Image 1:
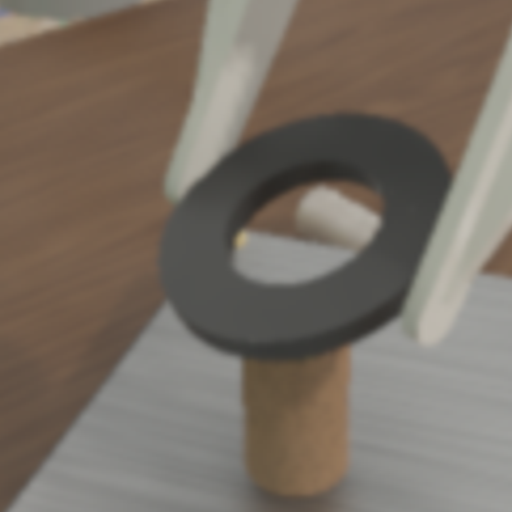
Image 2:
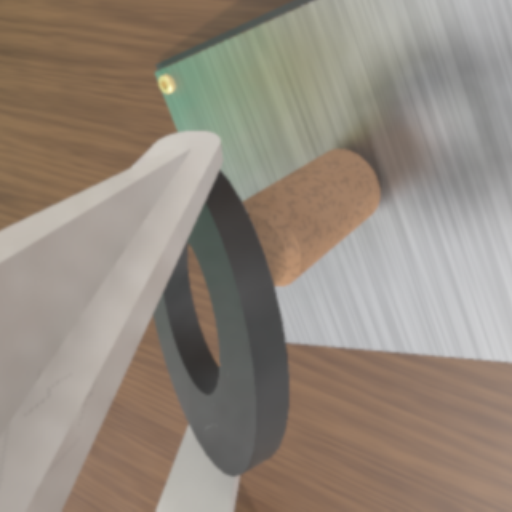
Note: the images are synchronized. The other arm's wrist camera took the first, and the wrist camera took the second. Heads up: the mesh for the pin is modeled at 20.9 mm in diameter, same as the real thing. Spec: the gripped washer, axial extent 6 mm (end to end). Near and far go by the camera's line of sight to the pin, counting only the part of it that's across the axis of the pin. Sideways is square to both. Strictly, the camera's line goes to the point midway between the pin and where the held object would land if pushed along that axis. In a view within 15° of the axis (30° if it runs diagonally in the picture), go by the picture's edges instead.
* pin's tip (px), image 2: [257, 248]
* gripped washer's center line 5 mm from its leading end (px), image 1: [303, 222]
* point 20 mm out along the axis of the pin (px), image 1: [293, 228]

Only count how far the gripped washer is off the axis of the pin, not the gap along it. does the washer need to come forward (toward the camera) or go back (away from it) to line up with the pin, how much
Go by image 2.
back, 2 mm

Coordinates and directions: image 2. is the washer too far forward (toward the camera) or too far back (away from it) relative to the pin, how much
too far forward, 2 mm
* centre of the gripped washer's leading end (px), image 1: [311, 241]

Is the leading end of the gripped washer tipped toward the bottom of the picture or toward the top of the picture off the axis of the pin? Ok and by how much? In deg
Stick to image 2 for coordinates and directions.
18° down

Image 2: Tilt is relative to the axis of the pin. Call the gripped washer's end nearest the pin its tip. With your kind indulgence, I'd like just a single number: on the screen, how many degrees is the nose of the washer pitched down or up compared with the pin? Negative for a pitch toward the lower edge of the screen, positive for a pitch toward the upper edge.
-18°
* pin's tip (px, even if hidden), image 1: [295, 319]
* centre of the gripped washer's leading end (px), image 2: [216, 298]

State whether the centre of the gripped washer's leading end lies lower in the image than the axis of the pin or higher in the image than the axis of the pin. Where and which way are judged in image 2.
lower
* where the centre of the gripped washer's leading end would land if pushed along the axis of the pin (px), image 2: [271, 257]

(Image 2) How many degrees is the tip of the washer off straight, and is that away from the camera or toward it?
12°, toward the camera
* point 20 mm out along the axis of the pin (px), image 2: [182, 301]
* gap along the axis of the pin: 16 mm
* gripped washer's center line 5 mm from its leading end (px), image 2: [189, 308]
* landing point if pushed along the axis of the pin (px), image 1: [312, 311]
